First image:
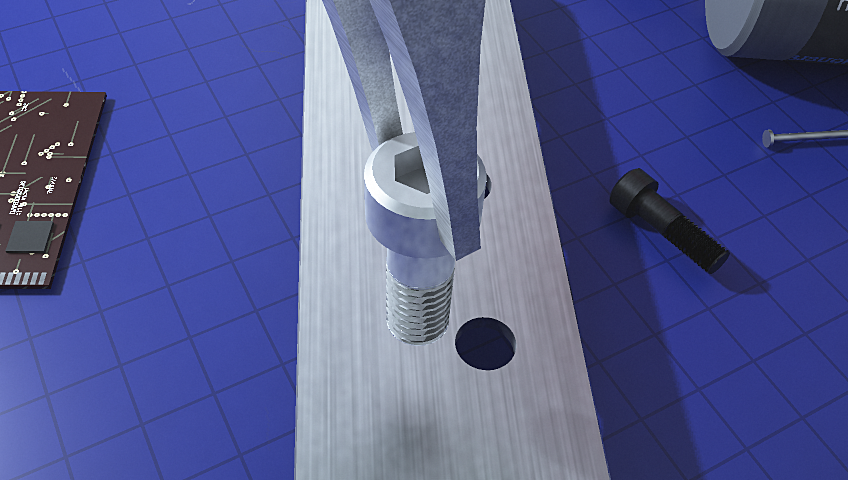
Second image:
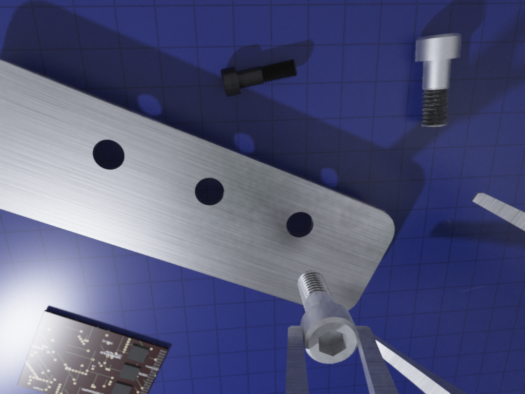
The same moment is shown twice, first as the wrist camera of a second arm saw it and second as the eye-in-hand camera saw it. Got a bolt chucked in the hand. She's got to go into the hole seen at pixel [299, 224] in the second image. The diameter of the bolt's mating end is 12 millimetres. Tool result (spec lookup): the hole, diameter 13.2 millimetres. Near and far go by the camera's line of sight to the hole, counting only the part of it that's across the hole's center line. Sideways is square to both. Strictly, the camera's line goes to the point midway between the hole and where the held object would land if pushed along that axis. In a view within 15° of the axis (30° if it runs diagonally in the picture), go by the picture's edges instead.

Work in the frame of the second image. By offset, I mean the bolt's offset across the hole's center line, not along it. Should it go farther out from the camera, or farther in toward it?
Farther in toward the camera, 16.5 mm.

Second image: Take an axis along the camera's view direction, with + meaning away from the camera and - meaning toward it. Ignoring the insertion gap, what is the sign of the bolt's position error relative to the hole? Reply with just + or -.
+

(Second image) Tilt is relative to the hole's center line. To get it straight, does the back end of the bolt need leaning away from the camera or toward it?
Away from the camera

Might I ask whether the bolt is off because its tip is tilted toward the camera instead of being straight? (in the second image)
No
